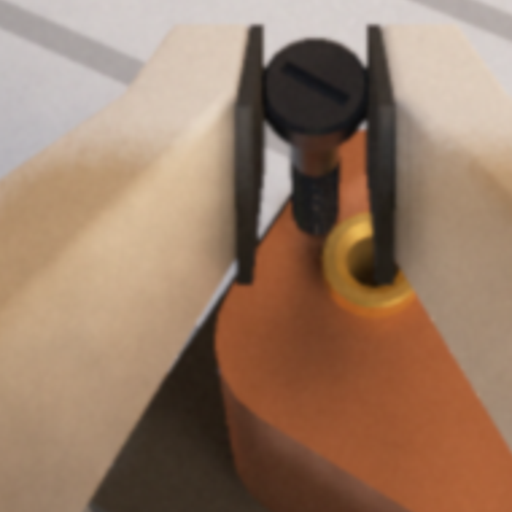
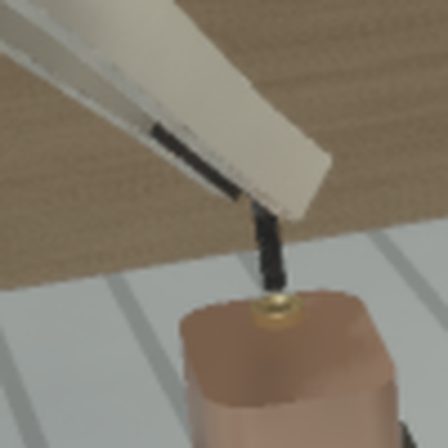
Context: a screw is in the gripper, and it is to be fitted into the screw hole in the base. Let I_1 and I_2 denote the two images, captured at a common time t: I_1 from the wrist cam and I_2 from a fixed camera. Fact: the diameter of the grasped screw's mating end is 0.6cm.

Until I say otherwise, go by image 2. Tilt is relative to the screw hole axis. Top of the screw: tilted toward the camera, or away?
Toward
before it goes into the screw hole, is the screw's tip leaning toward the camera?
no
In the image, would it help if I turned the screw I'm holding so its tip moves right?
No
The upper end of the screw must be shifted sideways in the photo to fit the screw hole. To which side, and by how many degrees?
Right, 3°
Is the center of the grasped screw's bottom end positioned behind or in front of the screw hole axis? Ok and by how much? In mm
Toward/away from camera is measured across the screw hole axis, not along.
9.2 mm behind
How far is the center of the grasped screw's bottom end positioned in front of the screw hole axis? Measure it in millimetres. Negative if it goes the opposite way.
-9.2
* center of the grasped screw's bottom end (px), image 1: (315, 214)
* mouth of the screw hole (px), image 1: (374, 257)
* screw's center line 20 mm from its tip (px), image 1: (315, 150)
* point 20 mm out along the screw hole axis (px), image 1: (380, 186)
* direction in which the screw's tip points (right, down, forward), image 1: [0.00, 0.49, 0.87]
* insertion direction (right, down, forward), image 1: [0.00, 0.55, 0.84]
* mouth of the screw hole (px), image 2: (277, 303)
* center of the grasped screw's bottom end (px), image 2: (275, 287)
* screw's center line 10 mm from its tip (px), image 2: (269, 248)
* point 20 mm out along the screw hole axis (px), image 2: (270, 223)
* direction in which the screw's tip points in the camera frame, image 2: [0.13, 0.86, 0.49]
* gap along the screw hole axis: 0.3 mm
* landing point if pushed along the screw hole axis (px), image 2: (275, 288)
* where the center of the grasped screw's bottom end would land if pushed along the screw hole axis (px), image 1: (315, 215)
